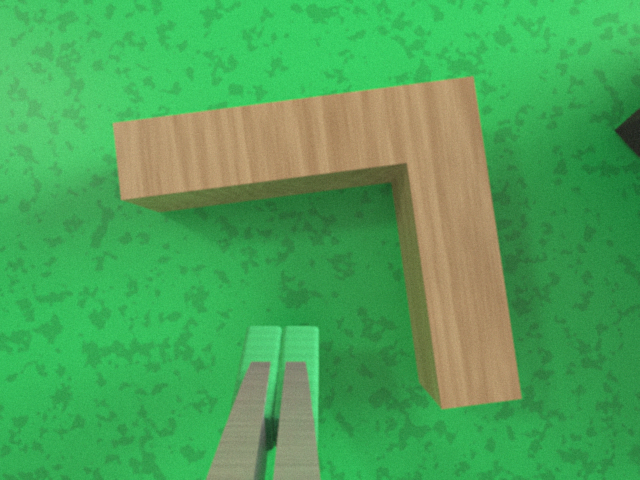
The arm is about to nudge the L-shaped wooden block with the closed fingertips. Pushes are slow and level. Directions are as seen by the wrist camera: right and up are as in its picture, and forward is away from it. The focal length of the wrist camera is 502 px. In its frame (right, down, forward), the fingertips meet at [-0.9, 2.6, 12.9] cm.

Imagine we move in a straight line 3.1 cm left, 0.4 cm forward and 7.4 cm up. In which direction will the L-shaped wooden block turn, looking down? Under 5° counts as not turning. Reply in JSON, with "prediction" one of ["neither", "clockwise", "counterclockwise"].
{"prediction": "clockwise"}
